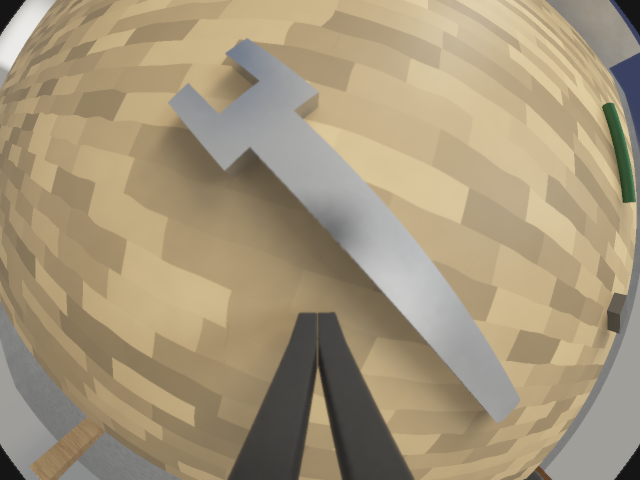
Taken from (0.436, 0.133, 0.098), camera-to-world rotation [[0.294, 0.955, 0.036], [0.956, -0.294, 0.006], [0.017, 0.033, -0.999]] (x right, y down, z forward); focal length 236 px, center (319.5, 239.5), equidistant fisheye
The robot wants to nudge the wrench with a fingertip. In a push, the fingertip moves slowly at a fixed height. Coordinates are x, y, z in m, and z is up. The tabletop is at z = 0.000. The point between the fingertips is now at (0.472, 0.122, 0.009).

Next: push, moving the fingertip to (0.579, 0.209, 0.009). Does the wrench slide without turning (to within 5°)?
Yes
